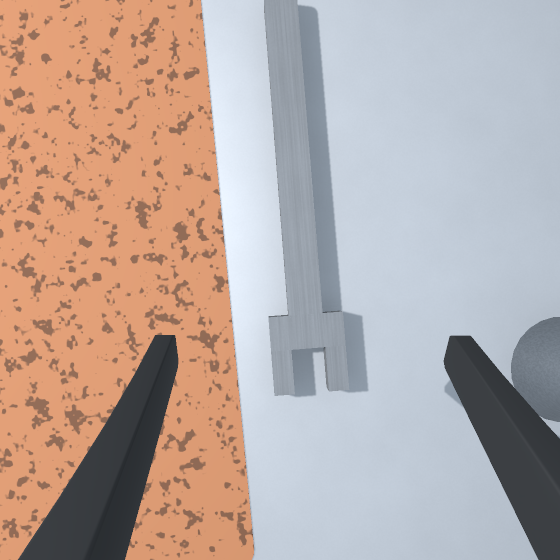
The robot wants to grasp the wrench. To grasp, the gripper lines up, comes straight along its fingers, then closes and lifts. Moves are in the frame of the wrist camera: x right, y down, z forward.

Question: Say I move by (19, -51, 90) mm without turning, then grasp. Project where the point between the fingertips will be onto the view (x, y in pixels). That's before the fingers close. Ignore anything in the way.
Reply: (338, 207)

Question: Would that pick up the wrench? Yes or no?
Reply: Yes

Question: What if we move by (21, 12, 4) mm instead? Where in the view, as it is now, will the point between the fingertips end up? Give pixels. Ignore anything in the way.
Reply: (392, 391)

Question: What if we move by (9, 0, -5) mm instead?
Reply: (350, 352)

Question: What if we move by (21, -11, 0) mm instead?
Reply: (396, 303)

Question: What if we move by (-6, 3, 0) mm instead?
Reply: (287, 361)

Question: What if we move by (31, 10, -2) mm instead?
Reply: (438, 389)

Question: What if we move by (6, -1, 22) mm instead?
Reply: (327, 334)

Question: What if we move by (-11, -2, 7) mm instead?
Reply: (270, 338)
